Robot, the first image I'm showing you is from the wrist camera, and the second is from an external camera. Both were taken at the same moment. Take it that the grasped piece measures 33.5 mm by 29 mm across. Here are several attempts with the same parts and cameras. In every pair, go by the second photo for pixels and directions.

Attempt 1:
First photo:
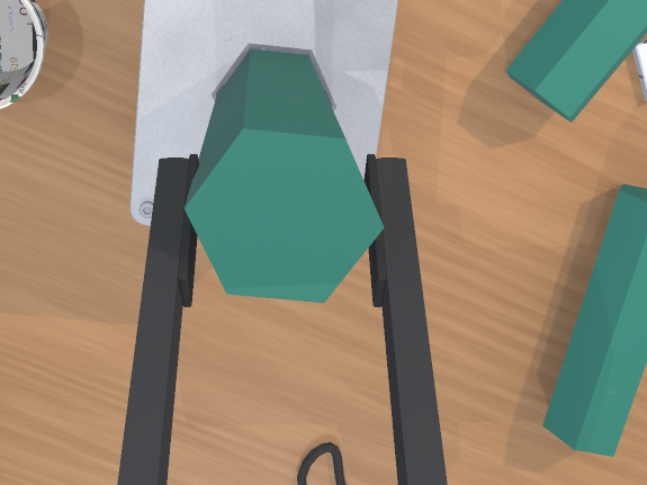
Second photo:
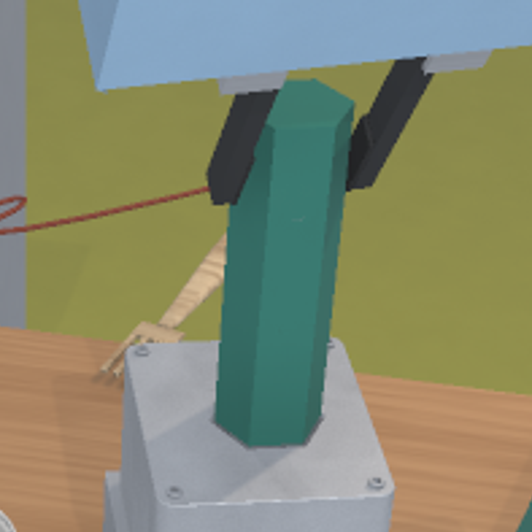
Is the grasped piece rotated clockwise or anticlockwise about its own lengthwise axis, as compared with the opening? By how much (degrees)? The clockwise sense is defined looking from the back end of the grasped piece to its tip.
0°
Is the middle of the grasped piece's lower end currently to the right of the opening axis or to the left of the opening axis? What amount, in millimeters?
0.0 mm
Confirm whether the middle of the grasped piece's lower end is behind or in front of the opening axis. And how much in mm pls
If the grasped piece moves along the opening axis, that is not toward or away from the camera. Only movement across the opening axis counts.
0.1 mm in front

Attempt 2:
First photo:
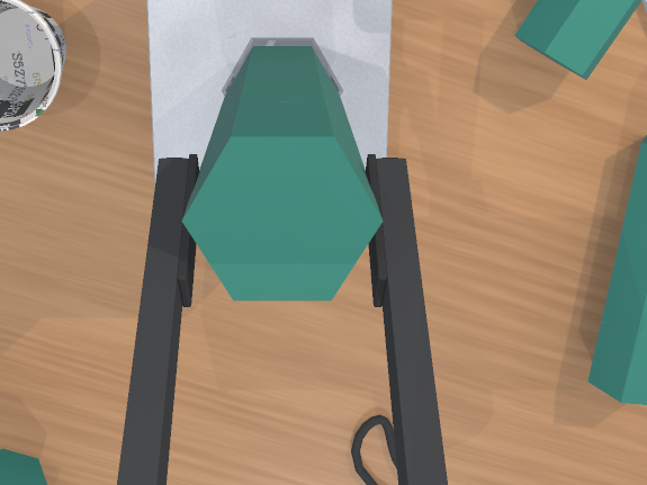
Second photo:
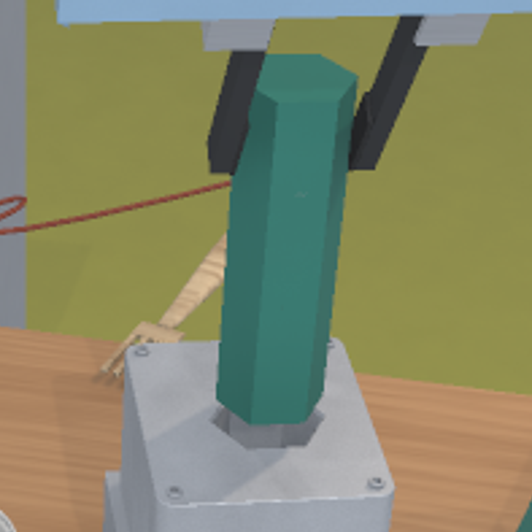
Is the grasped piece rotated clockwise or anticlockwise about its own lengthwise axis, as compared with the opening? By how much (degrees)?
0°
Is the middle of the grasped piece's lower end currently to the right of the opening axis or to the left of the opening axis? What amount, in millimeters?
0.0 mm
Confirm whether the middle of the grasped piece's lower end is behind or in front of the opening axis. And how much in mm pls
0.0 mm

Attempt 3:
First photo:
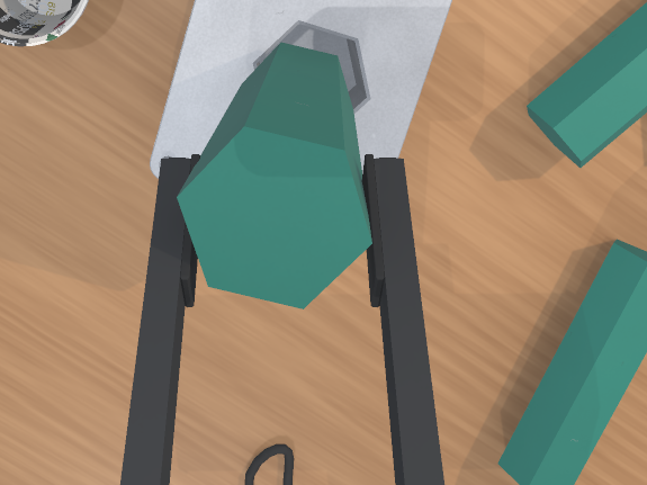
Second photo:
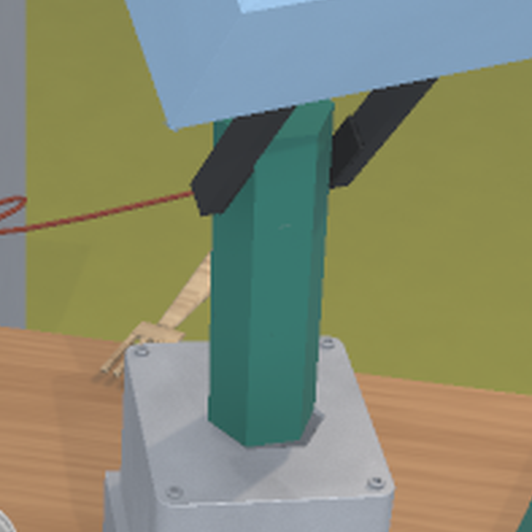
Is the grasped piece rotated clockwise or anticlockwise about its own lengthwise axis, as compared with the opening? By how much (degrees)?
4° anticlockwise
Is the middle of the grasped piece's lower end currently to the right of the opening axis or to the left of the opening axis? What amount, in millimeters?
1.9 mm left
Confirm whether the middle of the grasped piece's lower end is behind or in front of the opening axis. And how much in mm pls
5.7 mm in front

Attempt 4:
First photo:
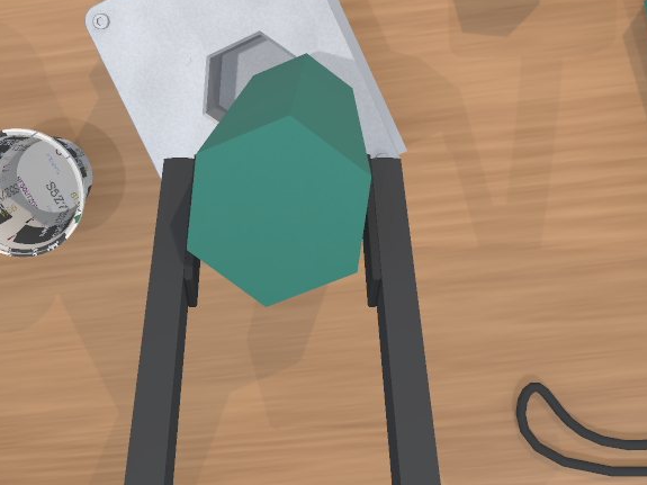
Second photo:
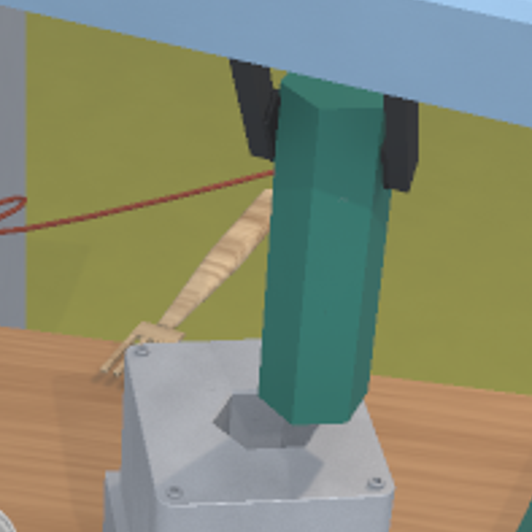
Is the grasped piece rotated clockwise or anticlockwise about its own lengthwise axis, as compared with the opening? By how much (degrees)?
2° clockwise
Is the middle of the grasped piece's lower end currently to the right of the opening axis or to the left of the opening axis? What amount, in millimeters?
13.1 mm right
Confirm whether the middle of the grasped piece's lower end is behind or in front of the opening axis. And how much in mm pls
7.5 mm in front

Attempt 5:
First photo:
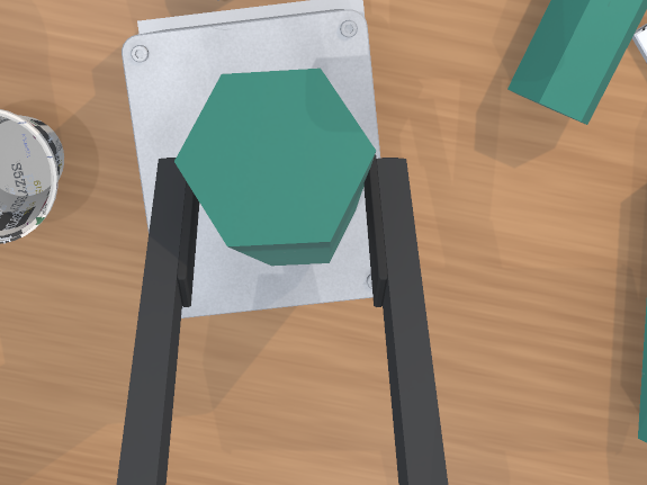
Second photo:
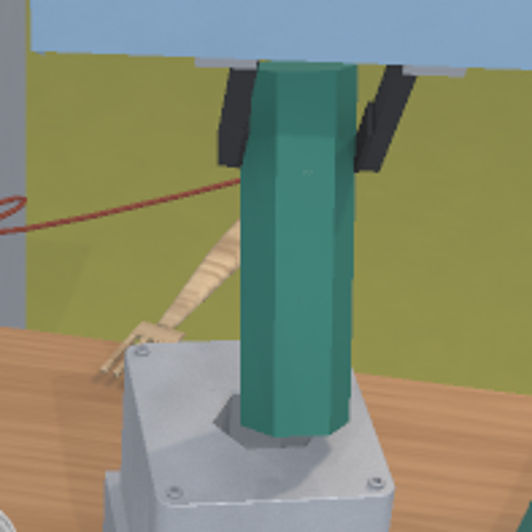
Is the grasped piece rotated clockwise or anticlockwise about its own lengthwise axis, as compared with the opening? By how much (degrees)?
3° clockwise
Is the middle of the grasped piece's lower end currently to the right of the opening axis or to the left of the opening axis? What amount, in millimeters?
8.5 mm right
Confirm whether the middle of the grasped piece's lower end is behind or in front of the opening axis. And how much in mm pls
10.3 mm in front

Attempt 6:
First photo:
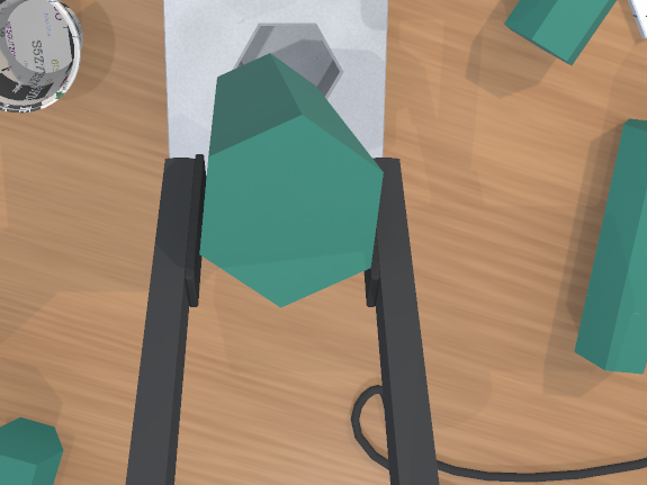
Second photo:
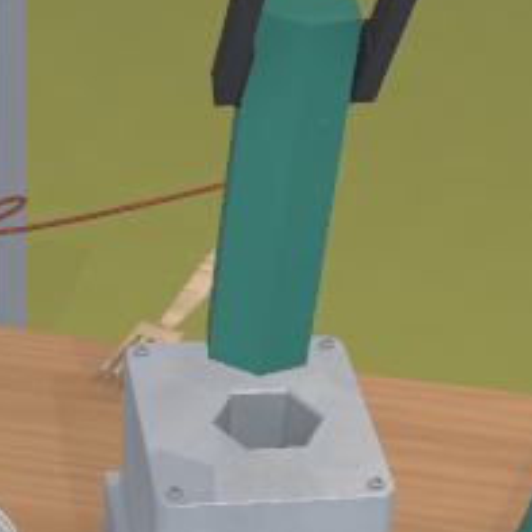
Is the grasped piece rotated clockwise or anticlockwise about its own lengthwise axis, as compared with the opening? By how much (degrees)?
24° anticlockwise
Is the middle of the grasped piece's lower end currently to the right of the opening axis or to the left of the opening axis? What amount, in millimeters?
5.4 mm left
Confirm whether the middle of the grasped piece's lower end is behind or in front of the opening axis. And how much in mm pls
7.4 mm in front
